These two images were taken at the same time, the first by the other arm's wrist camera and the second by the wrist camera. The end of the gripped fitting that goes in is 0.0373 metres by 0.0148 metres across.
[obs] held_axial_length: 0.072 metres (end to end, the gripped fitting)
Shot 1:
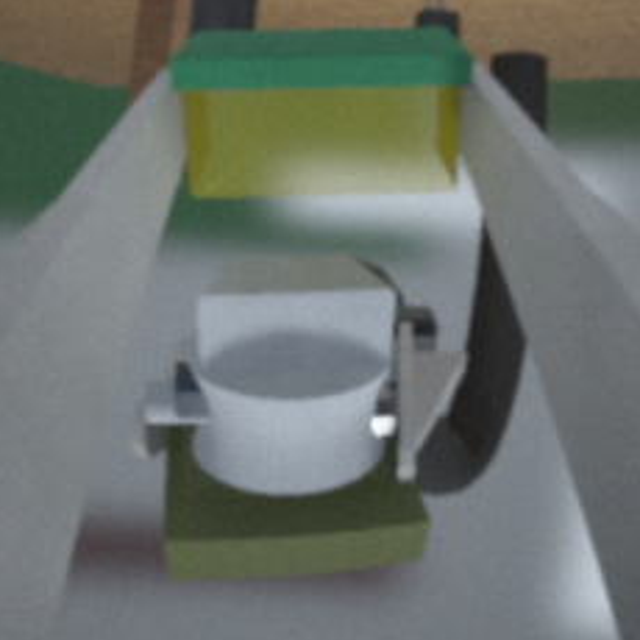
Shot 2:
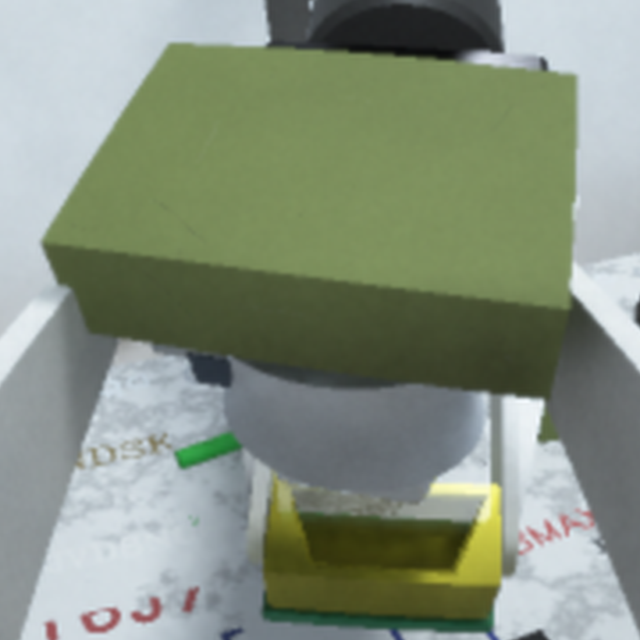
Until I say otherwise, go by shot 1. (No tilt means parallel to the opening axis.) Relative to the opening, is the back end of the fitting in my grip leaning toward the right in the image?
No
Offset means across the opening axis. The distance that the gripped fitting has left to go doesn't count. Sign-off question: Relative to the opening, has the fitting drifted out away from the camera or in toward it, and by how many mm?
In toward the camera, 4.0 mm
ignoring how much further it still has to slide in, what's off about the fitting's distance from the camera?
it's too close
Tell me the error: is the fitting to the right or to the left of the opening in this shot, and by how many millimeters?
To the left, 6.2 millimeters
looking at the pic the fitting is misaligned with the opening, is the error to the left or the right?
to the left
